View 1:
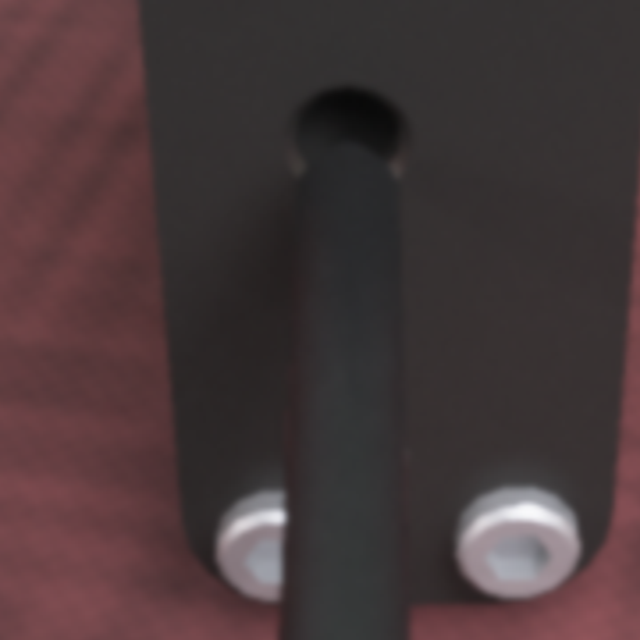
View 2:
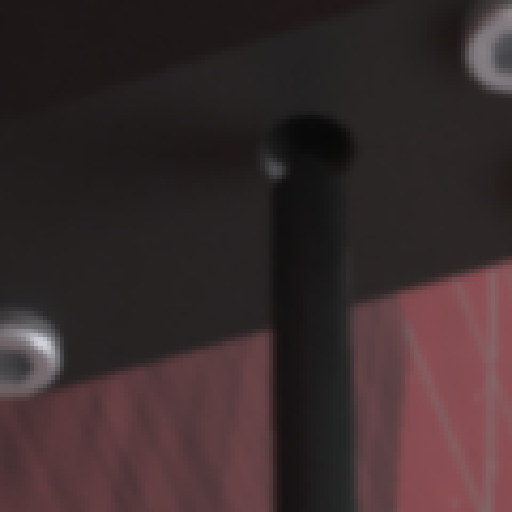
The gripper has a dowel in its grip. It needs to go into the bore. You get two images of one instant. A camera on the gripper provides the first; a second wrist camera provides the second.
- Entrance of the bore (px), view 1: [347, 142]
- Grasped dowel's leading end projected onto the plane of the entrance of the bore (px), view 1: [348, 143]
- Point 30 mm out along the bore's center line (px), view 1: [352, 539]
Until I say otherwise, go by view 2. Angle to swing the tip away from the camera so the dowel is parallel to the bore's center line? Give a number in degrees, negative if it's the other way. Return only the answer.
-1
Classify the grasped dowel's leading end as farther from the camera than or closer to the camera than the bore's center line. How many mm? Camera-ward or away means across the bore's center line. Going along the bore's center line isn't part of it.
0.0 mm
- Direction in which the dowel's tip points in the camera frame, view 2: [0.00, -0.64, 0.77]
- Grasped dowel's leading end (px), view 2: [307, 166]
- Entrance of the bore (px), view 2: [307, 150]
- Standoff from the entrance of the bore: 1.6 mm
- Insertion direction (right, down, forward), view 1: [0.00, -0.64, 0.77]
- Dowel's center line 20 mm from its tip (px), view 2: [313, 380]
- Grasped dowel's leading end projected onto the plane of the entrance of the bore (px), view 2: [307, 150]
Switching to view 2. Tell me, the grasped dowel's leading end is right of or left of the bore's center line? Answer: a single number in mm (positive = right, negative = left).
0.0
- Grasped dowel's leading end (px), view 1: [348, 160]
